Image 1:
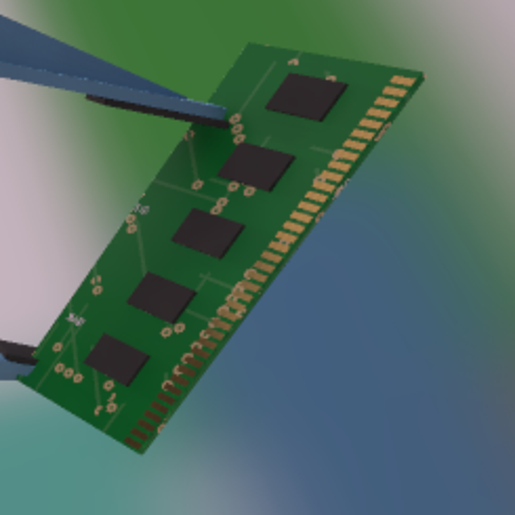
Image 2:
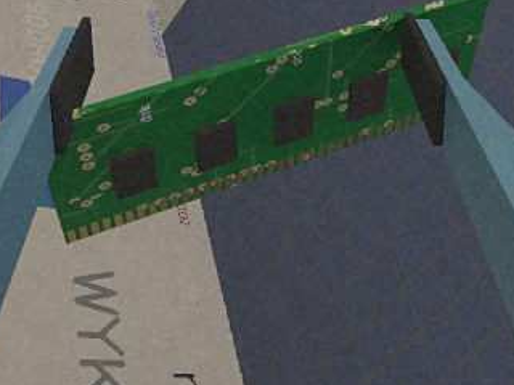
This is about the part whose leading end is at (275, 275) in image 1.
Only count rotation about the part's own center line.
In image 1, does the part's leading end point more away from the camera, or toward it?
toward
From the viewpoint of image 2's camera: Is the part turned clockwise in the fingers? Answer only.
no
